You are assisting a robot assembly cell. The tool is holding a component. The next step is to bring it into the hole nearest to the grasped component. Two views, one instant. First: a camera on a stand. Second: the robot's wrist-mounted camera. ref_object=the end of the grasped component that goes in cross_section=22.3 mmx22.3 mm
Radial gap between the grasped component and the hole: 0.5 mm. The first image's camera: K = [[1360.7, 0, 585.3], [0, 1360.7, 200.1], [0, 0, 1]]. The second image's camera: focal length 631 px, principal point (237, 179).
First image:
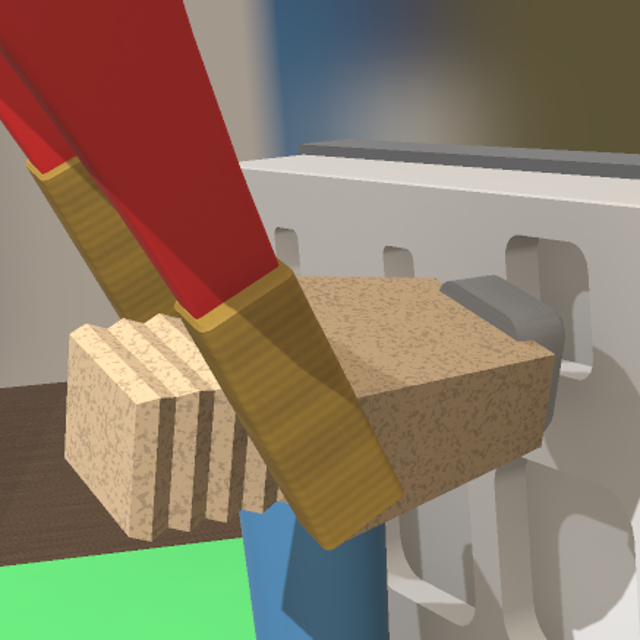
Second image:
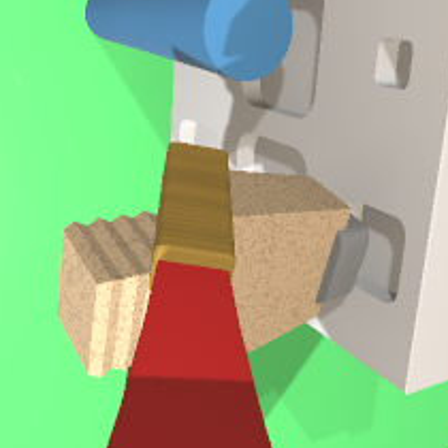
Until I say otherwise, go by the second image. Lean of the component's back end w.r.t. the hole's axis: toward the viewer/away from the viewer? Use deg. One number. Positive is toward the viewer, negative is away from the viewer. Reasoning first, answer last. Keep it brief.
If it were straight, the component would be seen about 51° from end-on
It's seen about 49° from end-on
Its back end leans 51 - 49 = 2° toward the viewer, so its tip points away from the viewer
Answer: 2

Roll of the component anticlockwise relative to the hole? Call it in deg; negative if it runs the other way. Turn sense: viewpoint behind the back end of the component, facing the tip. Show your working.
Across its tip, its midline runs from (325, 274) to (345, 208)
Matched to the hole, that would run from (331, 279) to (338, 204)
So it's rolled about 15° clockwise
Answer: -15

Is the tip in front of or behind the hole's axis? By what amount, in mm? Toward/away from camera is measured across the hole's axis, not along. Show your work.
The second image: tip at (334, 242), hole at (369, 250)
The first image: tip at (520, 352), hole at (547, 306)
Let g be the gap along the axis, d the offset away from the second image's camera, and s the offset downward in the second image
s ≈ -3.5 mm
In the second image it looks 8.4 mm out along the axis: 0.74 g + 0.67 d + 0.01 s = 8.4
In the first image it looks 6.6 mm across the axis (down is positive): 0.98 d - 0.21 s = 6.6
Solving: g = 6.0 mm, d = 6.0 mm
Answer: 6.0 mm behind

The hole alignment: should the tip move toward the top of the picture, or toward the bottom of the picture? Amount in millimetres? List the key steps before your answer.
Tip at (334, 242), hole at (369, 250)
Gap along the axis ≈ 5.9 mm
Pushed straight in, it lands at (351, 239)
Its miss has a component of 13.3 px toward the top of the picture
Scale that way ≈ 3.77 px/mm
Offset = 13.3 / 3.77 = 3.5 mm
Answer: 3.5 mm down

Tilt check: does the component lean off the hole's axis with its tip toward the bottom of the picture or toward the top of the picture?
up
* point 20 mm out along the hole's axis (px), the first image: (448, 326)
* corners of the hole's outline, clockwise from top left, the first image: (503, 232), (586, 244), (594, 384), (511, 362)
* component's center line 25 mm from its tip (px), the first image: (393, 376)
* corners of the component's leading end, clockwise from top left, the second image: (320, 188), (373, 231), (350, 298), (301, 252)
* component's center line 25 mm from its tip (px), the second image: (258, 259)
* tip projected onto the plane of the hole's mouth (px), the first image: (548, 345)

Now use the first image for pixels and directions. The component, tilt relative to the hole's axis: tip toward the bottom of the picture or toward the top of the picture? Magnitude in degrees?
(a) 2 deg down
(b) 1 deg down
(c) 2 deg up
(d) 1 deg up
a

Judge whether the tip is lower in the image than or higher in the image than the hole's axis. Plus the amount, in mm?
6.6 mm lower
